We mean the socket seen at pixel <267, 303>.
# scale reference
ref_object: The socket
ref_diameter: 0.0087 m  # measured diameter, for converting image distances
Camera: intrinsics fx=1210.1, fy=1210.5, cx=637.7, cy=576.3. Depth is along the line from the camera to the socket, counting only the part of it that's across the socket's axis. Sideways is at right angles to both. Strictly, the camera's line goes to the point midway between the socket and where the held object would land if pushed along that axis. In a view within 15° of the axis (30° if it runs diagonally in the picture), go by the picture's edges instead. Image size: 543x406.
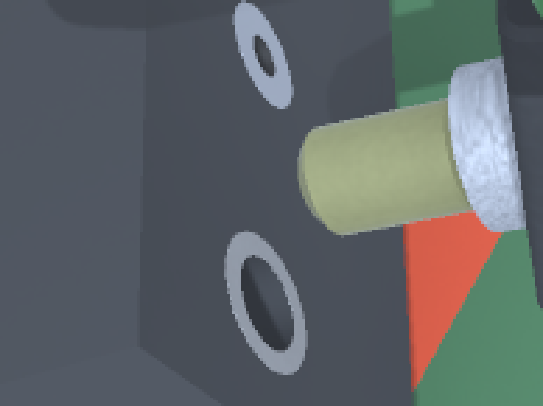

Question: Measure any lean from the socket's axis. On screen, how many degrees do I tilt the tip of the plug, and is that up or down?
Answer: 4°, down
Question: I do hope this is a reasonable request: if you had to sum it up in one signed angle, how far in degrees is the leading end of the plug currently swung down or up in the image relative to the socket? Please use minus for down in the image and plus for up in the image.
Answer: +4°
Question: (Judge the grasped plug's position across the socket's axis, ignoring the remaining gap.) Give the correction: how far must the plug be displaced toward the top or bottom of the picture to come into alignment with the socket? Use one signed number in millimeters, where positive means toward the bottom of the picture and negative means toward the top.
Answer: +7.9 mm
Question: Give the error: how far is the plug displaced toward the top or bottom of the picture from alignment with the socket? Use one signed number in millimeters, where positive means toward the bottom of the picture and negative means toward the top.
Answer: -7.9 mm
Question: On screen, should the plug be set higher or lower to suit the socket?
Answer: lower
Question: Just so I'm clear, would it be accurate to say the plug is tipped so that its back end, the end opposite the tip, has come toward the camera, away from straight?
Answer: Yes
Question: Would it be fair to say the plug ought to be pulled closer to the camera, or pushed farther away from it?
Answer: pushed
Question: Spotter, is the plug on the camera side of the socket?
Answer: Yes
